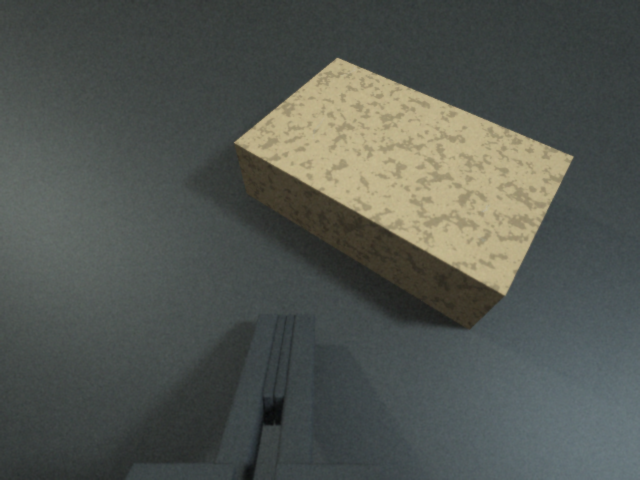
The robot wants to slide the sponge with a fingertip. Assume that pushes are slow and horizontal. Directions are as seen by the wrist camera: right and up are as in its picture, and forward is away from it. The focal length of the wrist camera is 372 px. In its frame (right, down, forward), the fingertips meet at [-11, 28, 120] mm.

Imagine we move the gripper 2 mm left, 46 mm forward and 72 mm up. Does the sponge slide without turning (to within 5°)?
No

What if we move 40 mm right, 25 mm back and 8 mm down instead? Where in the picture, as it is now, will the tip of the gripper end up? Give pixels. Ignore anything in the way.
[434, 380]

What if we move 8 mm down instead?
[286, 350]

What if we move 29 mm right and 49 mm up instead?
[376, 174]

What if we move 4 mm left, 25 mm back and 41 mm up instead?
[264, 188]
